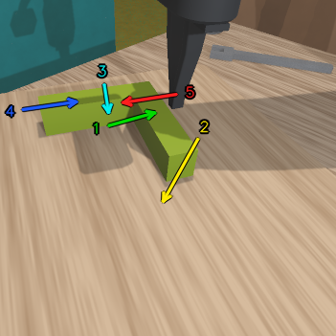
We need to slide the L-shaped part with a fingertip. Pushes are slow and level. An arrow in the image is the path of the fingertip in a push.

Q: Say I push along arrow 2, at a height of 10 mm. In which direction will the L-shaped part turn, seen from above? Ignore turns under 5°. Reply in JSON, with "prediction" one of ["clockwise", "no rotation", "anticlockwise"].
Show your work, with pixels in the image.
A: The push goes from [197, 138] to [163, 201].
In the image, it goes mostly down.
The center of mass is at [126, 118]. Projected to the push's height, it's at [126, 123].
The push's line passes right of the center of mass.
Pushing down, right of the center of mass, turns it clockwise.
Answer: {"prediction": "clockwise"}
